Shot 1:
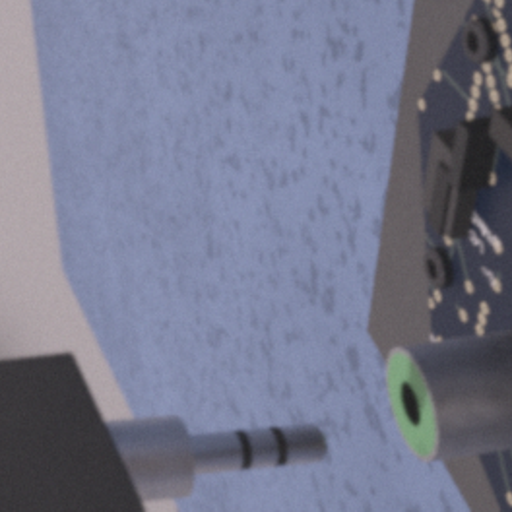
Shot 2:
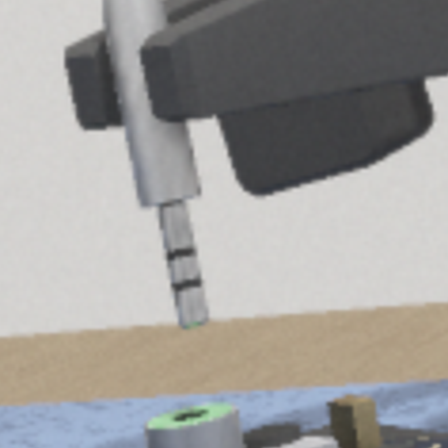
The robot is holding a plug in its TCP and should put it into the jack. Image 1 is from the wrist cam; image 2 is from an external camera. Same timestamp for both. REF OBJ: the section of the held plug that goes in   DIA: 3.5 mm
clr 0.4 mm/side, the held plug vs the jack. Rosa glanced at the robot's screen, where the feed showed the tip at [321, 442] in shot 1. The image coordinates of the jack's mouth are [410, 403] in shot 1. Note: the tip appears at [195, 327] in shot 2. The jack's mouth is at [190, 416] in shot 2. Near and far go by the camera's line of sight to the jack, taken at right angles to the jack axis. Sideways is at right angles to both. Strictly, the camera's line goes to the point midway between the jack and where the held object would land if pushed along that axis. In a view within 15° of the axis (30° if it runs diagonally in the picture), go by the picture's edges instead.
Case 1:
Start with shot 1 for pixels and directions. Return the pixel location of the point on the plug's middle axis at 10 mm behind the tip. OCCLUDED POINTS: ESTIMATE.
[221, 451]
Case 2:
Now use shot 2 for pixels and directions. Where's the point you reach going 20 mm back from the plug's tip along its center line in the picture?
[160, 149]
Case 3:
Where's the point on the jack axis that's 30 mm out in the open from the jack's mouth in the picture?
[146, 147]
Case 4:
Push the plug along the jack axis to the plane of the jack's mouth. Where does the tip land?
[209, 412]
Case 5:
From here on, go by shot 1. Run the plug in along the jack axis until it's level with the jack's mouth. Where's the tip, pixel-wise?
[417, 427]
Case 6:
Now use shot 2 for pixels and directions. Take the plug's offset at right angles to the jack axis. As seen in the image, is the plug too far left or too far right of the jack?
Too far right
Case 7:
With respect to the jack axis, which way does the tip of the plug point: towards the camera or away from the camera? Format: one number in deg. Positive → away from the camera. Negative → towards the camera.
-9
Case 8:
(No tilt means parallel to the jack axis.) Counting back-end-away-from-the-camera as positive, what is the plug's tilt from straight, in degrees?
9 degrees
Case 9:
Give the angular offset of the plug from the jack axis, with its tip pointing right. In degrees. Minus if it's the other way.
2
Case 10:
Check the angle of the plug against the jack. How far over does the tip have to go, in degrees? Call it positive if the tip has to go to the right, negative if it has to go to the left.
-2°
